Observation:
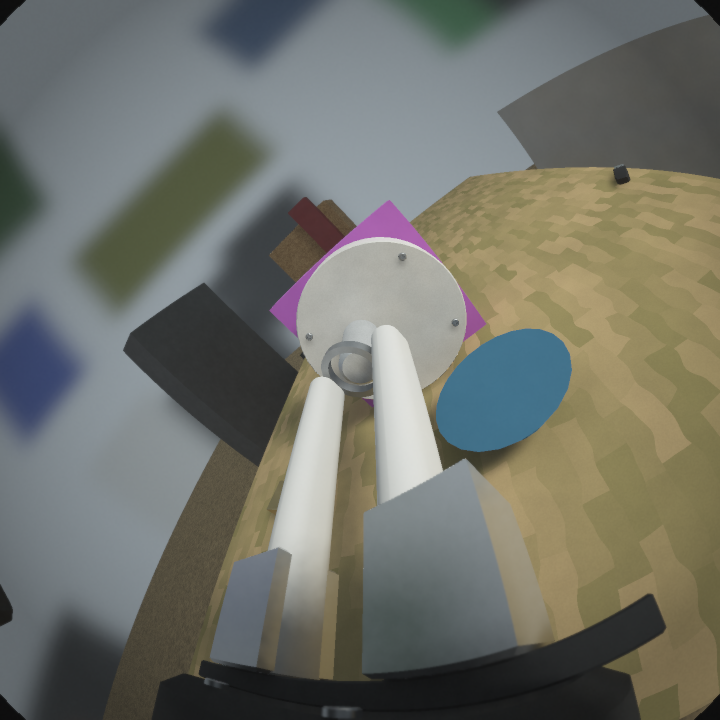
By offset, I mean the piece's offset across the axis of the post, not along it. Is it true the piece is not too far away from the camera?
Yes
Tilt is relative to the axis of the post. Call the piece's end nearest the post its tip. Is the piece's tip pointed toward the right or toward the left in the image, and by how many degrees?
Toward the right, 12°
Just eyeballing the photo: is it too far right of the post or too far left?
It's too far left.
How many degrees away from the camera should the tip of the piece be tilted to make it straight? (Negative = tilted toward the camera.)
12°
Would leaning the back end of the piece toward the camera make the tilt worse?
No
